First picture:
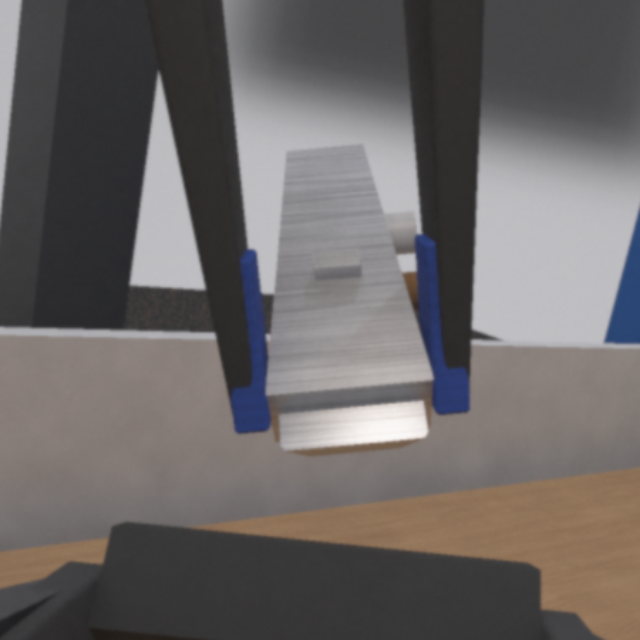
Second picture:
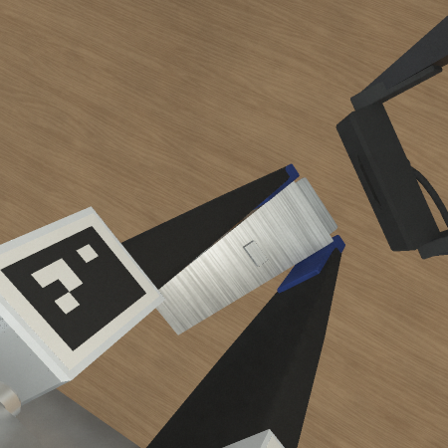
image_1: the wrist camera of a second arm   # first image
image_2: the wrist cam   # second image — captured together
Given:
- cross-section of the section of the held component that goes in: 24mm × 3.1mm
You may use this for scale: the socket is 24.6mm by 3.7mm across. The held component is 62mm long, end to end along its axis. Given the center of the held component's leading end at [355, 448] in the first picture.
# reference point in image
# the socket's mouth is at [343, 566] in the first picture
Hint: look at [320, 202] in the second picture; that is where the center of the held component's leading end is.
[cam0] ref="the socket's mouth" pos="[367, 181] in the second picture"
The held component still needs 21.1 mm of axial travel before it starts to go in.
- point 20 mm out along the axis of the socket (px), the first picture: [355, 448]
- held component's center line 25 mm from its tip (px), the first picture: [342, 321]
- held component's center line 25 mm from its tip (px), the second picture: [265, 241]
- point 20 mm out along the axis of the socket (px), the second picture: [324, 200]
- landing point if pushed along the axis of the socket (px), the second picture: [365, 182]
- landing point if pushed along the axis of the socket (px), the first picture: [342, 571]

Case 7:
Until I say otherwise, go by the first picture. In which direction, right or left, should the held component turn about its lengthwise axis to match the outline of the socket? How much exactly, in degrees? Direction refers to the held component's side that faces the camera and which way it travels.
4 degrees right

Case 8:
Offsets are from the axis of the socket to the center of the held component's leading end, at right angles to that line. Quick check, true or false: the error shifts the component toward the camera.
False

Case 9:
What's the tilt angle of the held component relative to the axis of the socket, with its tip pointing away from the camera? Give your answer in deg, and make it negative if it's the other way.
0
